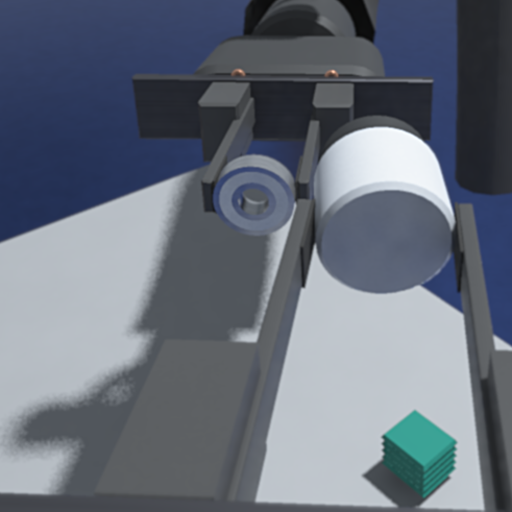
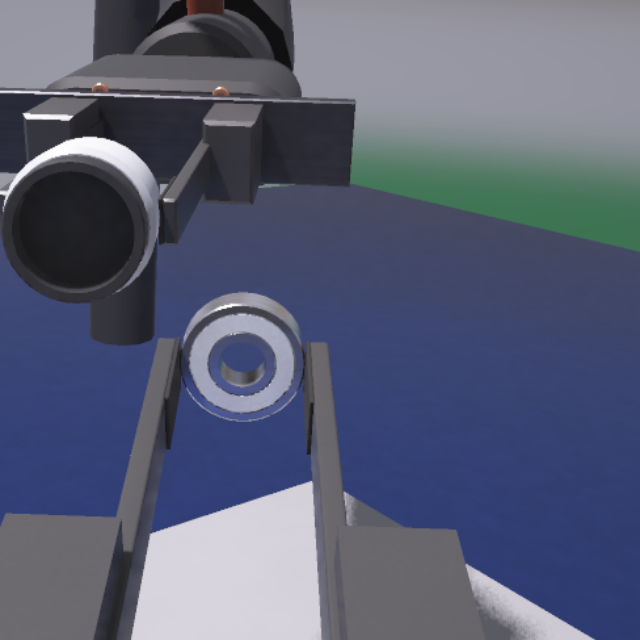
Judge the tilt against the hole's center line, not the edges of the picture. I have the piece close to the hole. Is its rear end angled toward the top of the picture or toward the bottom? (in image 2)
Bottom

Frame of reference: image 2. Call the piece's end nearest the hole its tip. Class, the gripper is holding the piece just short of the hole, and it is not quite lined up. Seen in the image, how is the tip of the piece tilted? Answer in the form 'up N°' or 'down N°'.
up 3°

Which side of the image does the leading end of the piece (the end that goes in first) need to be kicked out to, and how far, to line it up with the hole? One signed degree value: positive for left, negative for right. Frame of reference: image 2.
4°

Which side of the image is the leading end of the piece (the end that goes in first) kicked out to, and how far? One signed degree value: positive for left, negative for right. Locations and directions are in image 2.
-4°

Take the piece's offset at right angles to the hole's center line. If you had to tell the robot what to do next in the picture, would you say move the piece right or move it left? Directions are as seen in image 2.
I'd say move it left.

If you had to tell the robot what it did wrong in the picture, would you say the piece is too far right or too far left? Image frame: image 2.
I'd say it's too far right.

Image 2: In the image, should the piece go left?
Yes

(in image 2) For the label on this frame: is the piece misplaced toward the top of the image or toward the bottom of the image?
Bottom
